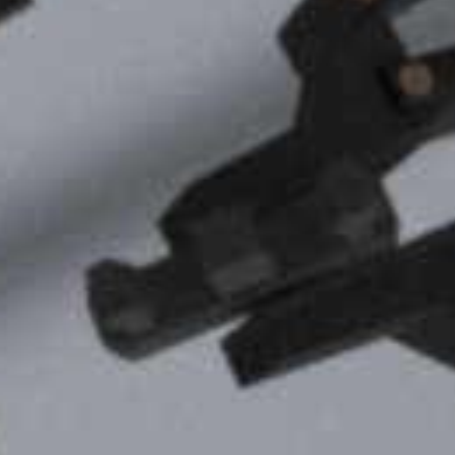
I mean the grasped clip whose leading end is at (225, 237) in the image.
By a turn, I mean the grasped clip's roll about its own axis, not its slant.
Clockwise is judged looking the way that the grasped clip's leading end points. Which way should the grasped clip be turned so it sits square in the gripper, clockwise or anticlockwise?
clockwise
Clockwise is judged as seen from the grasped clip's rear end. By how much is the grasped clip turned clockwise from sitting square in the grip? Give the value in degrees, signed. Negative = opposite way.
-4
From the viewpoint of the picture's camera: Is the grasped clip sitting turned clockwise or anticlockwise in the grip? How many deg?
4° clockwise
